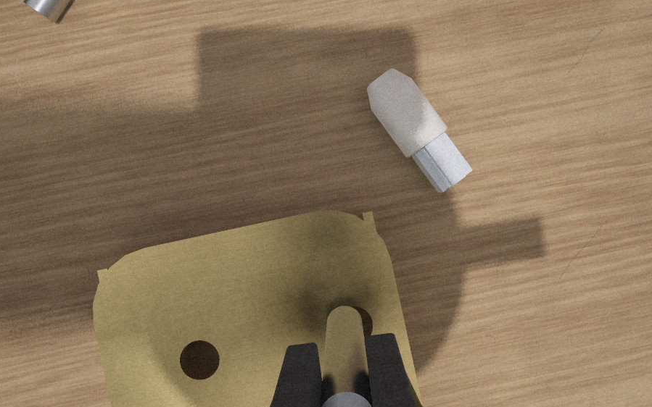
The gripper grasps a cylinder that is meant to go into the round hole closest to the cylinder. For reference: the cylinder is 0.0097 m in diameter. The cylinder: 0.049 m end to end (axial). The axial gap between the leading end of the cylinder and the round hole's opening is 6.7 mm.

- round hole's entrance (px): (353, 325)
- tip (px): (344, 322)
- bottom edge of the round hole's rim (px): (353, 345)
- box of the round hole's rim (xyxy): [334, 306, 372, 345]
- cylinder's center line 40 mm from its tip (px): (346, 393)
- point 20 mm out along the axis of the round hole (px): (357, 343)
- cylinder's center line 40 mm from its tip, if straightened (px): (350, 367)
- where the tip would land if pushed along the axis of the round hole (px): (343, 317)
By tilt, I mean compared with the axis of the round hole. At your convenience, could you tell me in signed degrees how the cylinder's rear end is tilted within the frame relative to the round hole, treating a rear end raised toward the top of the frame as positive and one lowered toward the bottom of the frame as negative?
-7.3°
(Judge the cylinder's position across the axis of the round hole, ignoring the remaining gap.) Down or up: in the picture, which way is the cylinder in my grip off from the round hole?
up
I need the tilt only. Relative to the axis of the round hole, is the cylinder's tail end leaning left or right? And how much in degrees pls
left, 1.3 degrees
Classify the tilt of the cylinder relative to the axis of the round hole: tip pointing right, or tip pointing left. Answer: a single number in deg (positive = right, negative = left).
1.3
